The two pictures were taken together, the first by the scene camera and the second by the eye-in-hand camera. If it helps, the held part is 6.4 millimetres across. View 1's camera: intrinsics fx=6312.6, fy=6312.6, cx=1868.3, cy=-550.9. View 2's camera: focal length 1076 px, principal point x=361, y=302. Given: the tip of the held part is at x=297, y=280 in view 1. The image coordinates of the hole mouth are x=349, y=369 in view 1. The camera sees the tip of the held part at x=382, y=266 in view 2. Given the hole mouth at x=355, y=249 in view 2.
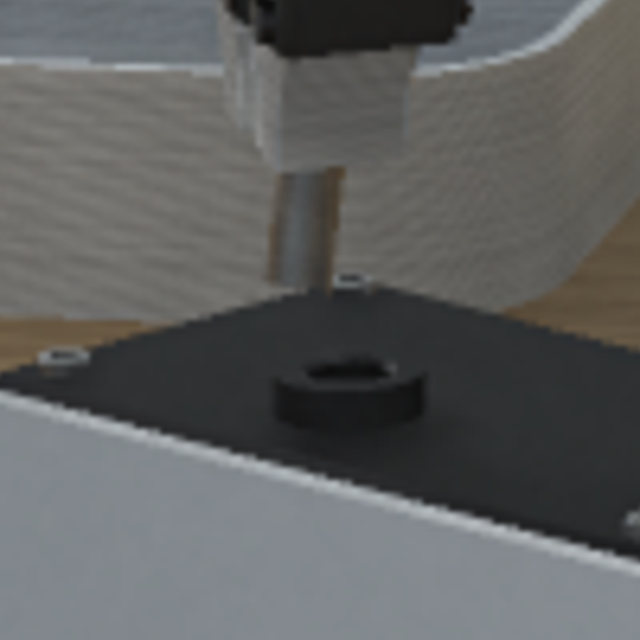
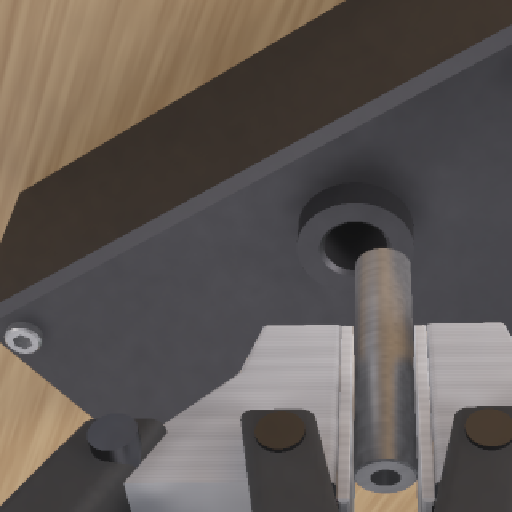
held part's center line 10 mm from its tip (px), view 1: x=309, y=179
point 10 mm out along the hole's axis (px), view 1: x=349, y=268
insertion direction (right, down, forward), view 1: [-0.04, 0.99, 0.14]
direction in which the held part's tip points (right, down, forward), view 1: [-0.14, 0.99, 0.09]
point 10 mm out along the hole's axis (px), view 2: x=354, y=304
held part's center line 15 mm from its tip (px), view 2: x=384, y=370
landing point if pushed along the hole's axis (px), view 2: x=382, y=222
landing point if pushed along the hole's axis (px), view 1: x=297, y=363
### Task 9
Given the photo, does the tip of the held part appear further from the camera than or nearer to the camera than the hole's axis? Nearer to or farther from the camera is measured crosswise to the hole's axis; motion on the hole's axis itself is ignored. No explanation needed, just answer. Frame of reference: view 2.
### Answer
nearer
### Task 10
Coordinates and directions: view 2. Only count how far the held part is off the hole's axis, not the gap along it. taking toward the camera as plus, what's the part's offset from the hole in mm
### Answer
+4.4 mm
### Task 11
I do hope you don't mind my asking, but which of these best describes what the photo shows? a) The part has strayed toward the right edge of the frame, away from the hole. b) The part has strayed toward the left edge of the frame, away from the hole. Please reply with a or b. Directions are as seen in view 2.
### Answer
a
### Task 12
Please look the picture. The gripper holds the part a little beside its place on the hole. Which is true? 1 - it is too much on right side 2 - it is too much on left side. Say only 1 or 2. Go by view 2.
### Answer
1
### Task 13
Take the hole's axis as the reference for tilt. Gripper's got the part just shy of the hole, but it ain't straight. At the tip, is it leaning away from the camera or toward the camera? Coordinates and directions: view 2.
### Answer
Toward
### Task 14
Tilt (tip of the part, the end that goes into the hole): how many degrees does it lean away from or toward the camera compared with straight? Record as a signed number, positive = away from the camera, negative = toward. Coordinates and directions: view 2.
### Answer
-7°
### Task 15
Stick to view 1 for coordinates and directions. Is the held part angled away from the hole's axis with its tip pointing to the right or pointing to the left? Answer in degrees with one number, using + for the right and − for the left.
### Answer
-6
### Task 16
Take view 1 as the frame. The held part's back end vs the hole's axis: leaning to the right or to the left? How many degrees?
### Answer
6 deg right
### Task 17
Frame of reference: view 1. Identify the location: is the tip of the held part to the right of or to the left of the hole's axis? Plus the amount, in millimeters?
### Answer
4.9 mm left
